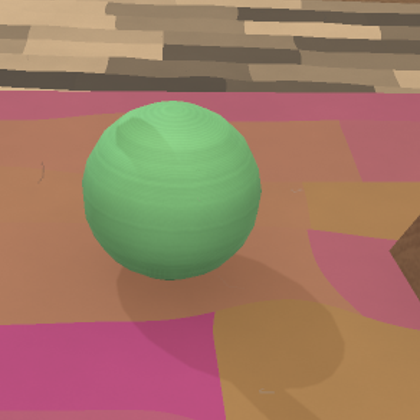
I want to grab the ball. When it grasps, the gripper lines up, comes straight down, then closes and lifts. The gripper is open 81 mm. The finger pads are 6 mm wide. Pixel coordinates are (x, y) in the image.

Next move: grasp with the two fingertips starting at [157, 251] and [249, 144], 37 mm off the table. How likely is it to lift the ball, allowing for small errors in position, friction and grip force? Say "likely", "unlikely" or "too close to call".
too close to call
